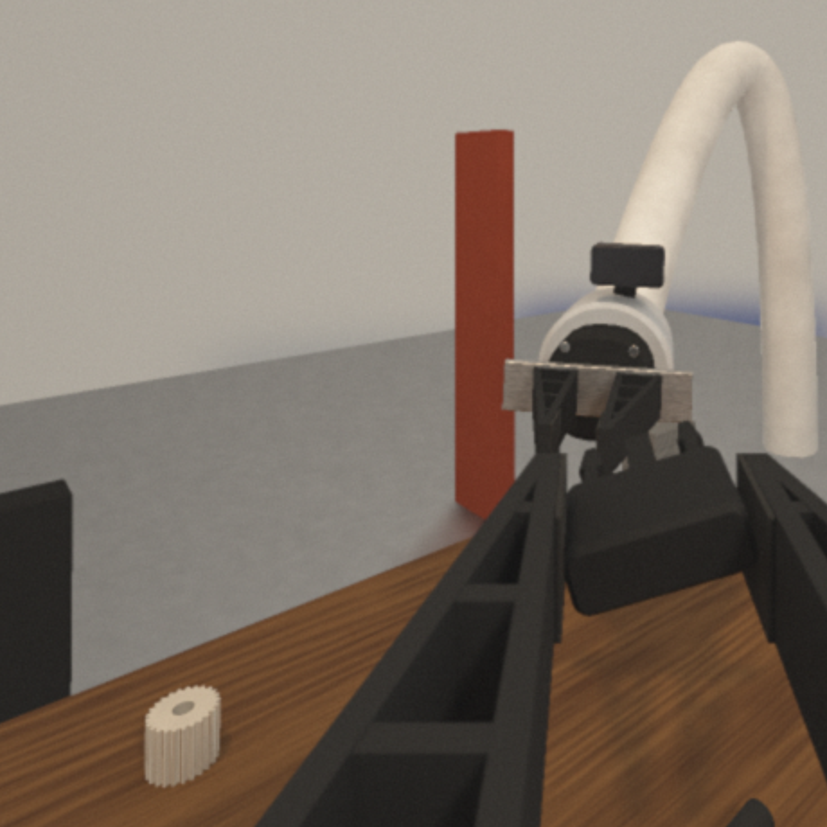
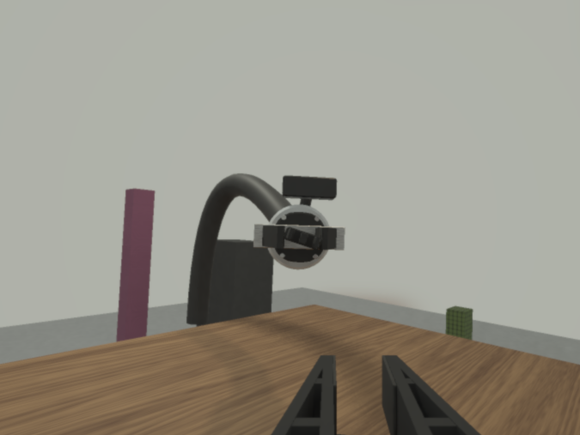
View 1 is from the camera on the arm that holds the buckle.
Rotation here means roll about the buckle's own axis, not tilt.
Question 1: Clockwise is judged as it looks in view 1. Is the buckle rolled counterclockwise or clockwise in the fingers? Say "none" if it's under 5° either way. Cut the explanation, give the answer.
counterclockwise

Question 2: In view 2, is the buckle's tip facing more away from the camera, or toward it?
toward
